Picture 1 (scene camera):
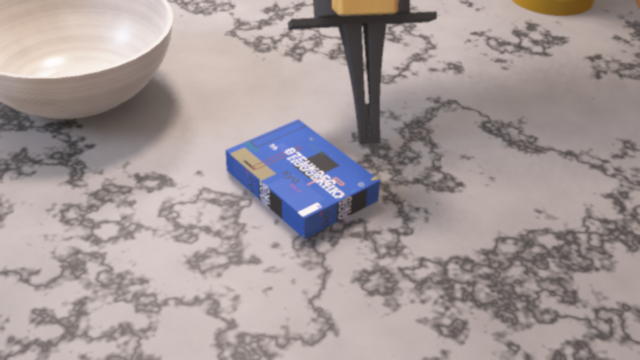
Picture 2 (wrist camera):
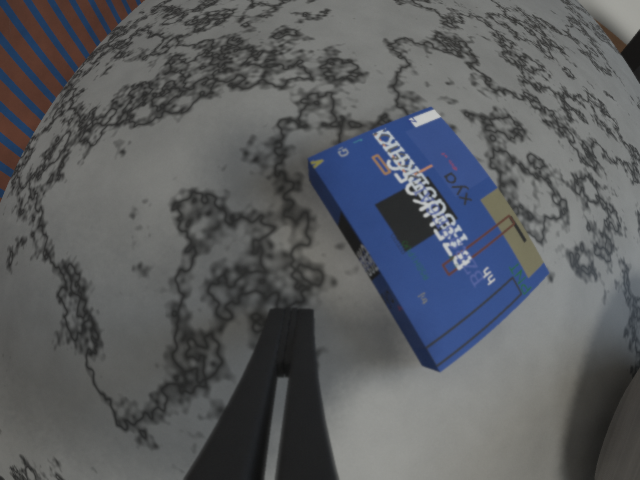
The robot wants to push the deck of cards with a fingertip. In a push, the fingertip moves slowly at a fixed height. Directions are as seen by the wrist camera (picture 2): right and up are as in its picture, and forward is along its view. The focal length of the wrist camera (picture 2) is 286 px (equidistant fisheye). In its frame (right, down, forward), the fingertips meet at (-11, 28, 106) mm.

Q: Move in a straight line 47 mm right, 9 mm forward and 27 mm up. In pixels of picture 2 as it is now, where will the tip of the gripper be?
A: (407, 242)

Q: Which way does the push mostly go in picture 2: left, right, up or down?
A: right

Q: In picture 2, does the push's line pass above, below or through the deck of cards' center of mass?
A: Through it

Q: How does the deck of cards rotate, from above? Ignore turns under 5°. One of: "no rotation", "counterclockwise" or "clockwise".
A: no rotation
